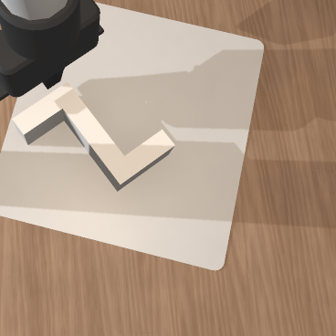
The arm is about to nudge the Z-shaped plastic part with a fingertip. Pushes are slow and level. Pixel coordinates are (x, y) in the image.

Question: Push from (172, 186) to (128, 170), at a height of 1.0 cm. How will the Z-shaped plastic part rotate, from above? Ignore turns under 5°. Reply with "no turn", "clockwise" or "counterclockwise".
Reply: no turn
